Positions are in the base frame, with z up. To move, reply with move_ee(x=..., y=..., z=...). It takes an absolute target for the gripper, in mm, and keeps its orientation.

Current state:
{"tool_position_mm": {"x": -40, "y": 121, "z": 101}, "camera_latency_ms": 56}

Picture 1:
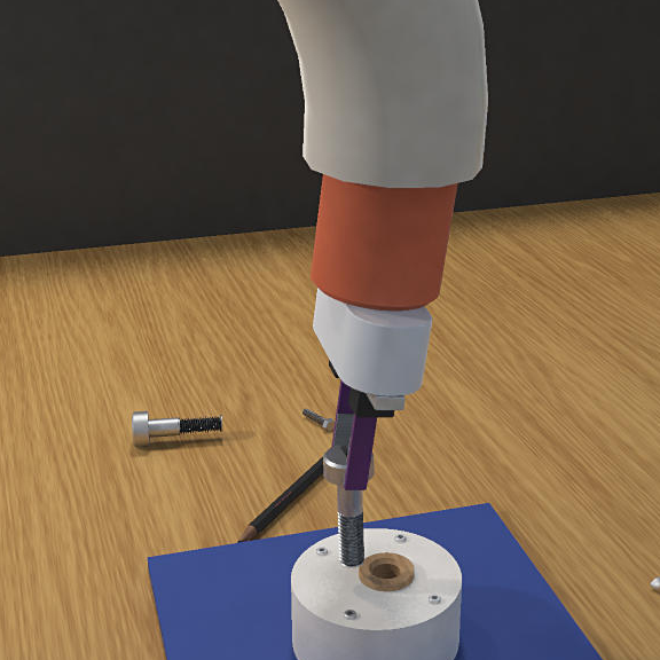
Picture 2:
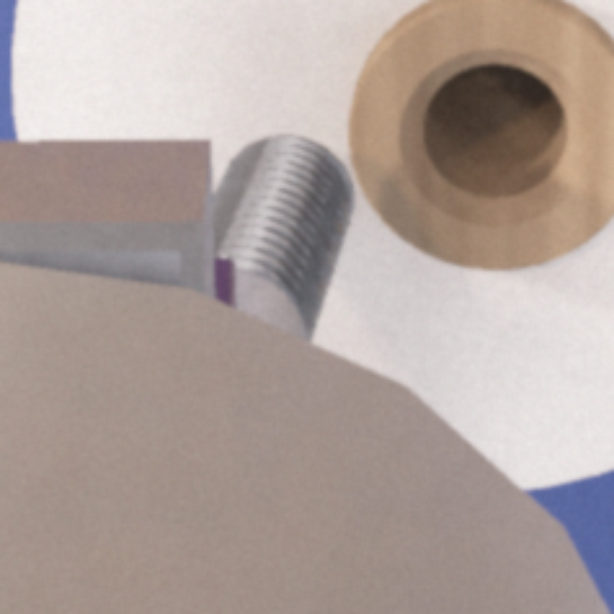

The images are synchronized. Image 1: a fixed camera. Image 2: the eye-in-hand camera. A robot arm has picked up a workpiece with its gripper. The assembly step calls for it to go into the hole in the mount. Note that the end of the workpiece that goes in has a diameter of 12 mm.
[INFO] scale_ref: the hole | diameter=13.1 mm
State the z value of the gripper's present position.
101 mm
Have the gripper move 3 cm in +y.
move_ee(x=-40, y=151, z=101)
